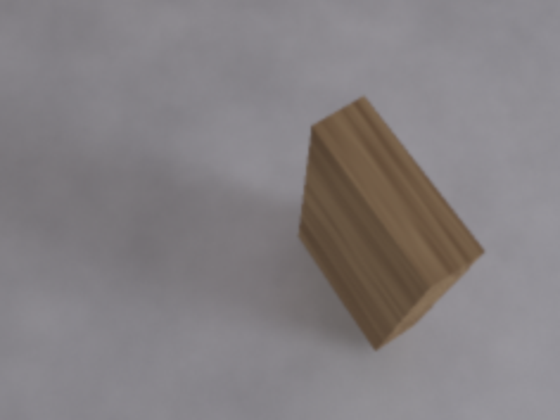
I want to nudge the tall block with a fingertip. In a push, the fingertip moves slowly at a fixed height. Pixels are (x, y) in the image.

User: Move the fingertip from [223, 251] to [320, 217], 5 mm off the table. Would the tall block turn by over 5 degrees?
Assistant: Yes
